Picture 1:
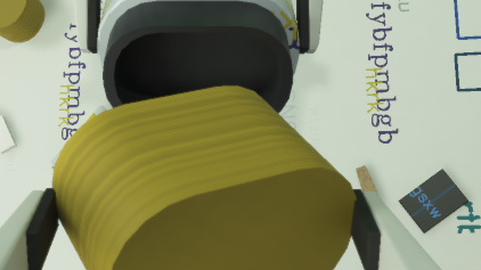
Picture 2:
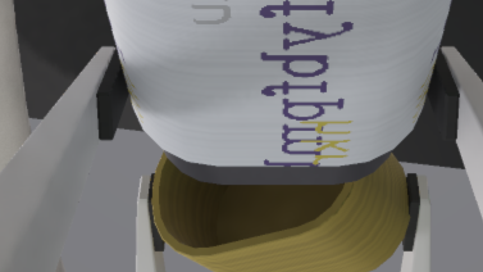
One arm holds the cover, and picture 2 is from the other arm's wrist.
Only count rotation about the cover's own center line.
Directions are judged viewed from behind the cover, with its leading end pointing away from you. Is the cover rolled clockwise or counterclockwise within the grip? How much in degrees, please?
Clockwise, 3.8°
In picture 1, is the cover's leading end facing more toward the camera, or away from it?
Away
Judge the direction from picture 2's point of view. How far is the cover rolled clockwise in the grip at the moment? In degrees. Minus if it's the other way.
-3.8
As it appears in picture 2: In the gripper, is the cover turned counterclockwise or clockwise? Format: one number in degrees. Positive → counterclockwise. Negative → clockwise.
3.8
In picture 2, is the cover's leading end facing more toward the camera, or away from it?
Toward
